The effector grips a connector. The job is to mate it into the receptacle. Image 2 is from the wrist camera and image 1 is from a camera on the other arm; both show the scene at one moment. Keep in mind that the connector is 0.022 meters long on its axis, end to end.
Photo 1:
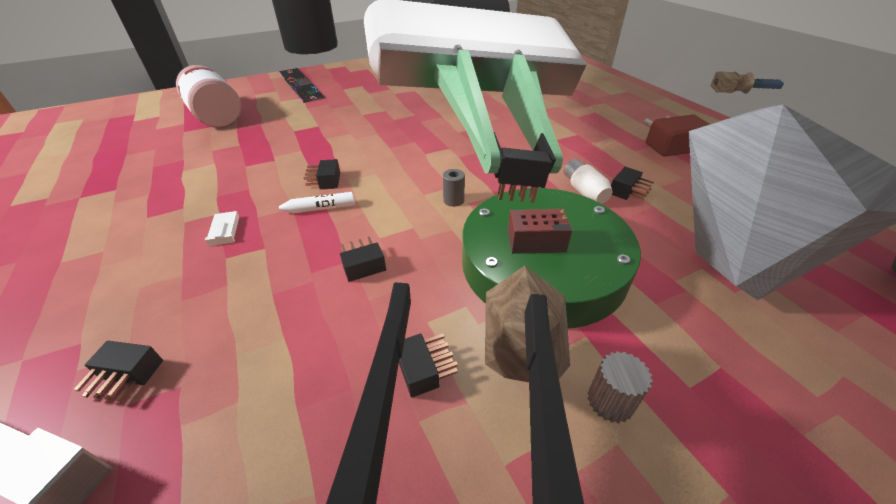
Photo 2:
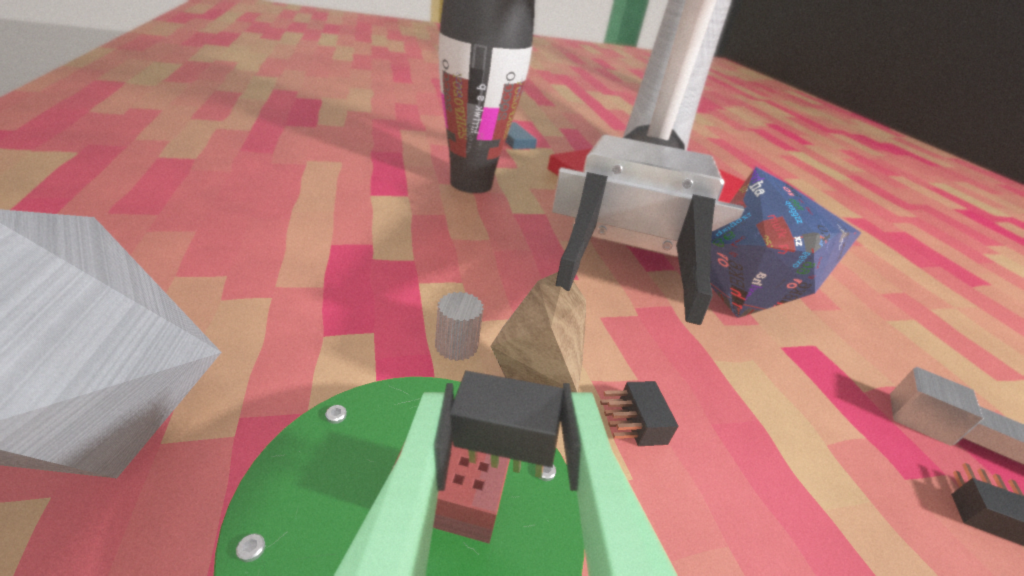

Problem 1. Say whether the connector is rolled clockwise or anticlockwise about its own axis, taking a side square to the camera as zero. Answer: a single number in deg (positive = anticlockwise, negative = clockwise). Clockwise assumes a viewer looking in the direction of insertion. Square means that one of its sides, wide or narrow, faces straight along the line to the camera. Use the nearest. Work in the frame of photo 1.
15
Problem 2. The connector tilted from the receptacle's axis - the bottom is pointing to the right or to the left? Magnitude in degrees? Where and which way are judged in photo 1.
6° left
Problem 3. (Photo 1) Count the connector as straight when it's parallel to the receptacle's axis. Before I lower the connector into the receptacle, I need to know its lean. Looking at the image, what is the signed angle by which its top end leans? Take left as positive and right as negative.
-6°
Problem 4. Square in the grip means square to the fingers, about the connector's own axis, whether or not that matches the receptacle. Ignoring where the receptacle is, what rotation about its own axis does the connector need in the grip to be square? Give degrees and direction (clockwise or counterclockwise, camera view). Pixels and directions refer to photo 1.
13° counterclockwise
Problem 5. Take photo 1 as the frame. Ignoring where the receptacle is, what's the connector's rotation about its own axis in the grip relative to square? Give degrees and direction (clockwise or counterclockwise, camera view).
13° clockwise
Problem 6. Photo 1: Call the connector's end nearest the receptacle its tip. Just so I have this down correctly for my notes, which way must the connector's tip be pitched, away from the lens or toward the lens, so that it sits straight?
Away
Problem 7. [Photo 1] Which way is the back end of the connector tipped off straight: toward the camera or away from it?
The back end is tipped away from the camera.
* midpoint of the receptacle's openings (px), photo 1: x=540, y=219
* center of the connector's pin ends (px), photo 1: x=515, y=197
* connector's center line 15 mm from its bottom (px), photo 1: x=522, y=168
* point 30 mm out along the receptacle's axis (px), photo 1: x=550, y=165
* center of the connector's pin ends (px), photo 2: x=508, y=456
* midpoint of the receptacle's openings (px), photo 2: x=451, y=466
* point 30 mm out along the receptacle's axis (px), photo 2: x=461, y=386
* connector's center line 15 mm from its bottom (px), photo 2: x=508, y=419
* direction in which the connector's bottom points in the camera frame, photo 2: [0.00, 0.76, 0.66]
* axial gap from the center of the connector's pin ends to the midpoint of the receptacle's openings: 12.2 mm
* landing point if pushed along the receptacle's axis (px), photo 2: x=501, y=485
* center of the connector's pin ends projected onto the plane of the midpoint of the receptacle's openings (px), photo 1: x=513, y=218
